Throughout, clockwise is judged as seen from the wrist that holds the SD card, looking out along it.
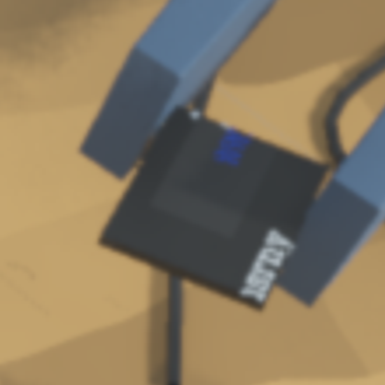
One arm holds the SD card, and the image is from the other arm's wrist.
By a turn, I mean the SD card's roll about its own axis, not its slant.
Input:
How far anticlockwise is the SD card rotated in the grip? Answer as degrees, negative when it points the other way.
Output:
-9

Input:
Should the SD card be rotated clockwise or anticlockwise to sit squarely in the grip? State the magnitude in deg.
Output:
anticlockwise, 9°
